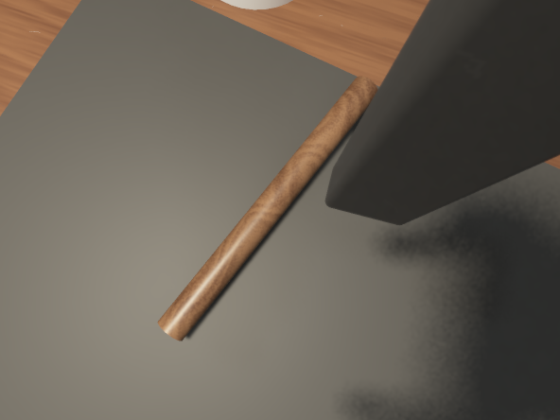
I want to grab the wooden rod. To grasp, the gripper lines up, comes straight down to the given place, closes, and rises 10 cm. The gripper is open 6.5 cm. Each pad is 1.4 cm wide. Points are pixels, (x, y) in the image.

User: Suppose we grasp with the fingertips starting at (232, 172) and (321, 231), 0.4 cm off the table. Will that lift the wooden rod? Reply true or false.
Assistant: true
